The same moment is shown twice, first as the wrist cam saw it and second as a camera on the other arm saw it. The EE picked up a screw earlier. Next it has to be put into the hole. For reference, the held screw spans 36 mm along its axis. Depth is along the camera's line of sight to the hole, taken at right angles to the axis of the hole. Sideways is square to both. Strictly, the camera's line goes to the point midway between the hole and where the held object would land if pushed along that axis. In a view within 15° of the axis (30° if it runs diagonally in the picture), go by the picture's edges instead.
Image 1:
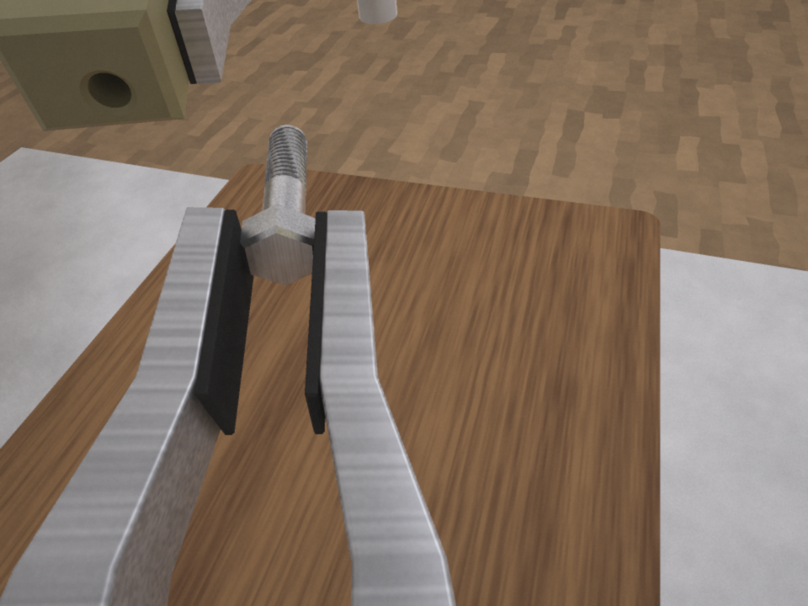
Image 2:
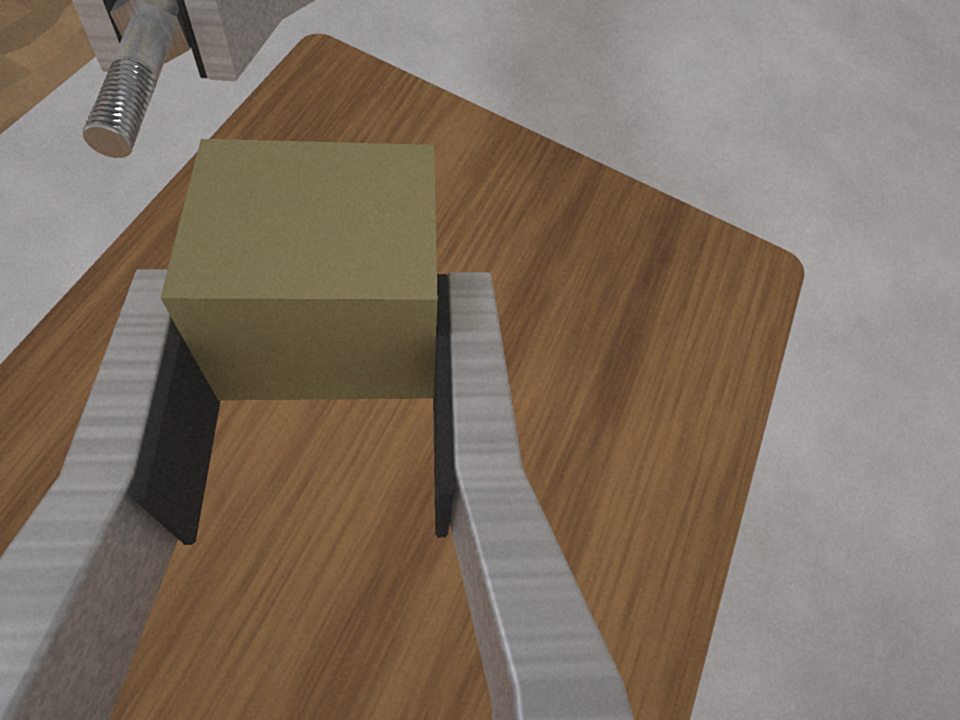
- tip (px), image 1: (288, 140)
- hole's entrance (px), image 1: (109, 94)
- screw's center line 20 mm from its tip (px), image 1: (284, 201)
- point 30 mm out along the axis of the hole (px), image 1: (85, 186)
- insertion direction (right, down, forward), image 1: [-0.17, -0.79, 0.59]
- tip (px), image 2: (106, 143)
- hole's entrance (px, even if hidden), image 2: (316, 212)
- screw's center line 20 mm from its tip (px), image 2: (138, 64)
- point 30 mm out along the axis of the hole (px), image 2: (329, 92)
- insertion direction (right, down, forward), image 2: [0.05, 0.85, -0.52]
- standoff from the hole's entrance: 18.1 mm
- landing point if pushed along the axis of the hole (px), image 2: (78, 221)
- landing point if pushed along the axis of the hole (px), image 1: (284, 91)

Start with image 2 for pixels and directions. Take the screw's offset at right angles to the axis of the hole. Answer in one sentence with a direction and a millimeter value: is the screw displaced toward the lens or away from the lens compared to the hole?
It is displaced 17.6 mm away from the lens.

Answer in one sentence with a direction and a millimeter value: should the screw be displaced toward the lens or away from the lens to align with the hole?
It should be displaced 17.6 mm toward the lens.

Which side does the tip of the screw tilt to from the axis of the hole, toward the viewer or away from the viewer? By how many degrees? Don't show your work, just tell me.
away, 5°

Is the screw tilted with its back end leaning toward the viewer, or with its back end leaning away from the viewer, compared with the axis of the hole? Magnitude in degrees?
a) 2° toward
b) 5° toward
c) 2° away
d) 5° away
b

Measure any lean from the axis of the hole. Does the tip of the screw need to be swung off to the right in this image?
Yes.

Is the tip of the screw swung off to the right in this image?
No.
